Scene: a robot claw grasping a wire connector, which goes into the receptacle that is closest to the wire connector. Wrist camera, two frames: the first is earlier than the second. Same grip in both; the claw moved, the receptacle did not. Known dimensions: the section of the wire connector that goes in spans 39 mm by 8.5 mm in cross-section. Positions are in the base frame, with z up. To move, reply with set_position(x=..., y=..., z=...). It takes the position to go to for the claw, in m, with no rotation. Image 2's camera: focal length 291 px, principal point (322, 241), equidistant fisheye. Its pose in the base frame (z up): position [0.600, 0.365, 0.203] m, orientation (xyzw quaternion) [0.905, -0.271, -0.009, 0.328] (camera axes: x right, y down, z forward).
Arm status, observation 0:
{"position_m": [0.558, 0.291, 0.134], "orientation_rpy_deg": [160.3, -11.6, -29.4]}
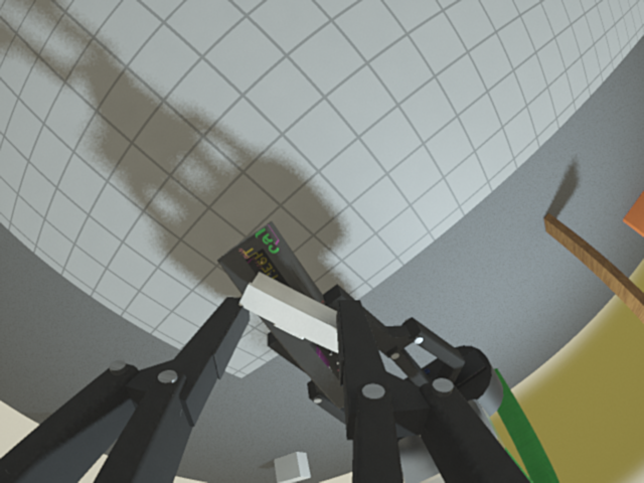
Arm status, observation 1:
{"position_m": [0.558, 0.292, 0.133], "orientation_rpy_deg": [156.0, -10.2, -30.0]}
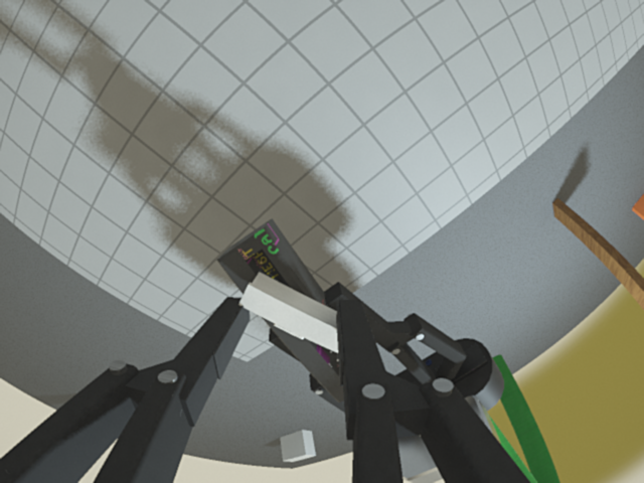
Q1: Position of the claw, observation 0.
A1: [0.558, 0.291, 0.134]
